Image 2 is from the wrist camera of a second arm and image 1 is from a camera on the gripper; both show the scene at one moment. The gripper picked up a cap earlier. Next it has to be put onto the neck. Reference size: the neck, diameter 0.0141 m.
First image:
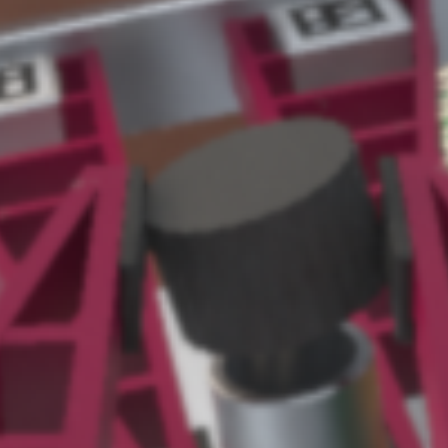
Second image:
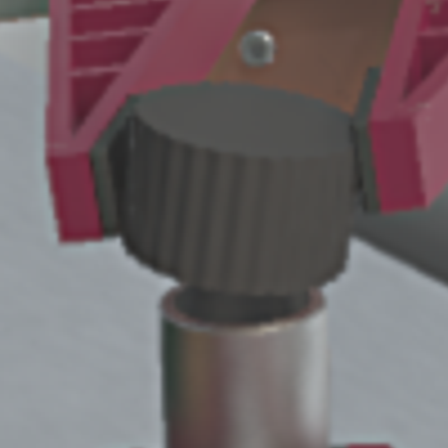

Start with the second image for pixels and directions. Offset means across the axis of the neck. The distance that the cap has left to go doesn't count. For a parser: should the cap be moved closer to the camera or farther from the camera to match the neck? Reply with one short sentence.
It should be moved farther from the camera.
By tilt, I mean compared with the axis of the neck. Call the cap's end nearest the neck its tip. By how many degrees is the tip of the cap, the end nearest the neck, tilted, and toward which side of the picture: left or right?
8° to the left
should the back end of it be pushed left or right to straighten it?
left
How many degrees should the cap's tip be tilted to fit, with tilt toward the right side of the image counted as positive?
8°
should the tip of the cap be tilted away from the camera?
no
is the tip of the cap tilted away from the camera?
yes
